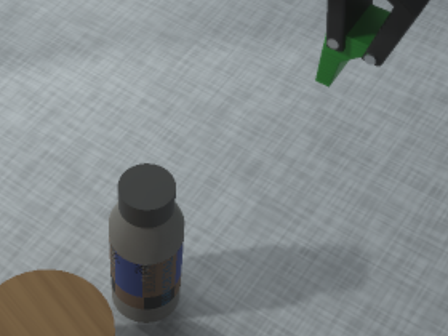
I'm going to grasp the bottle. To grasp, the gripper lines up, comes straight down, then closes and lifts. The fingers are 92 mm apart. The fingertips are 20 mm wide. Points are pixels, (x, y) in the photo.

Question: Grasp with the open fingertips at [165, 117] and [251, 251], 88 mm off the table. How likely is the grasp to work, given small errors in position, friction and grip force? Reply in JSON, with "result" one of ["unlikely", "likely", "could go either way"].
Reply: {"result": "unlikely"}
